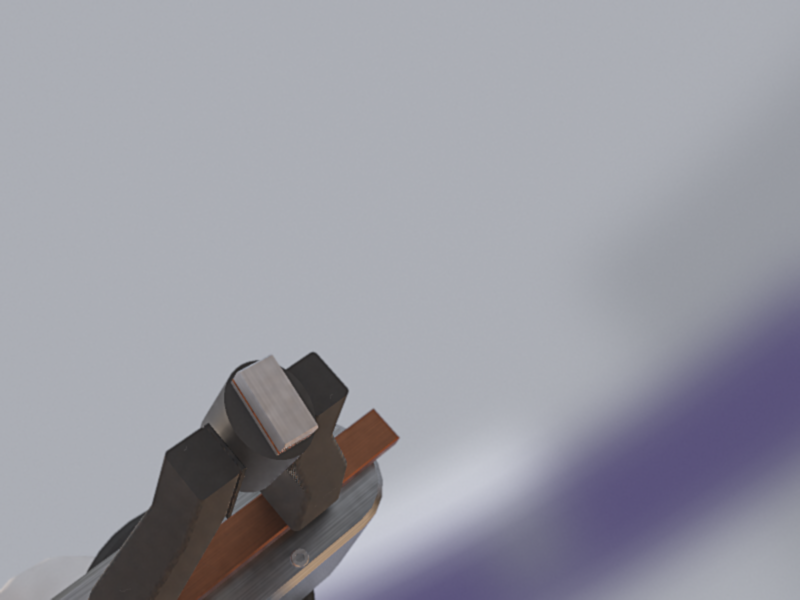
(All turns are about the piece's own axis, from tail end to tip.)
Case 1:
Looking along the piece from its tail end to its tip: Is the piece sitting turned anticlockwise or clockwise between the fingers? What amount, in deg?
5° anticlockwise
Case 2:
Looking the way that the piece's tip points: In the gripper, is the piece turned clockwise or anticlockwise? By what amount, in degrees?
5° anticlockwise
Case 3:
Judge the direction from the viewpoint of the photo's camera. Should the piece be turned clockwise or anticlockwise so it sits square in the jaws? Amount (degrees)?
5° anticlockwise
